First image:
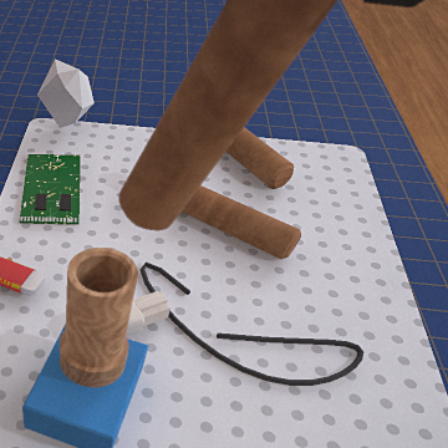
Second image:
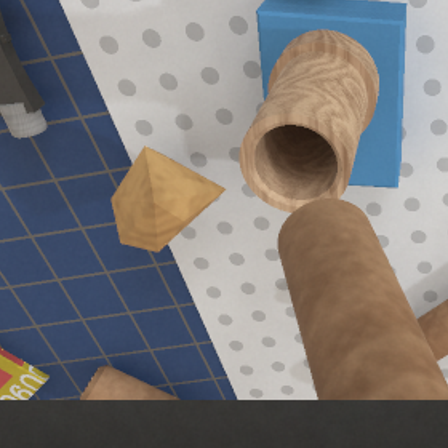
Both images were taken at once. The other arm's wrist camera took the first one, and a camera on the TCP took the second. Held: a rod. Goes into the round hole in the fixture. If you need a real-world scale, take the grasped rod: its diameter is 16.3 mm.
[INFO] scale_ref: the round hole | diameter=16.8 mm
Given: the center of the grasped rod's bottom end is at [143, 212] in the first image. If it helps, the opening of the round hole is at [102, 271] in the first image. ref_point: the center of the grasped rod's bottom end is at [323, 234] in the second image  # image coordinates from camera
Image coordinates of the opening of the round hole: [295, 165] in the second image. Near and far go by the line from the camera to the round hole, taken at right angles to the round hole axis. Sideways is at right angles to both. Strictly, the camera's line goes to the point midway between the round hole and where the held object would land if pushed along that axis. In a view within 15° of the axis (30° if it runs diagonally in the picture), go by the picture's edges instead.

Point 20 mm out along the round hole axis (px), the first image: [108, 218]
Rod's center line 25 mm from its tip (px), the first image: [195, 131]
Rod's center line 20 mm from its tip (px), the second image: [349, 303]
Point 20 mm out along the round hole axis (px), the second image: [275, 217]
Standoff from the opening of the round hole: 24.7 mm
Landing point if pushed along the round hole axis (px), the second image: [341, 168]
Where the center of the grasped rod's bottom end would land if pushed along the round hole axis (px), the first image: [130, 279]

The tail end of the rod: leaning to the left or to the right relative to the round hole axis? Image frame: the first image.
Right

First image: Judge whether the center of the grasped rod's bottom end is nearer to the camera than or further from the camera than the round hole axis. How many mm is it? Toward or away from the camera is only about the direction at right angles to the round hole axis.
Nearer, 1.9 mm

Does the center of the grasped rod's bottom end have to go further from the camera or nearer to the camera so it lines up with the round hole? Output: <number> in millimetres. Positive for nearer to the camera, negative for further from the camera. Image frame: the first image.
-1.9

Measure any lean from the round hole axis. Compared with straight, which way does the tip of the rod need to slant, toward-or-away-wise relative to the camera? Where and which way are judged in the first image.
Toward the camera

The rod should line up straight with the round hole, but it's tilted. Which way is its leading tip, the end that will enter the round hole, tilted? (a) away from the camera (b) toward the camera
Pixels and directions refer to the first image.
a

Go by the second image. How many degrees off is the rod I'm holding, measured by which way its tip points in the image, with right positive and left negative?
-18°

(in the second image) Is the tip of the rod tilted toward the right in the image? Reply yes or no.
no
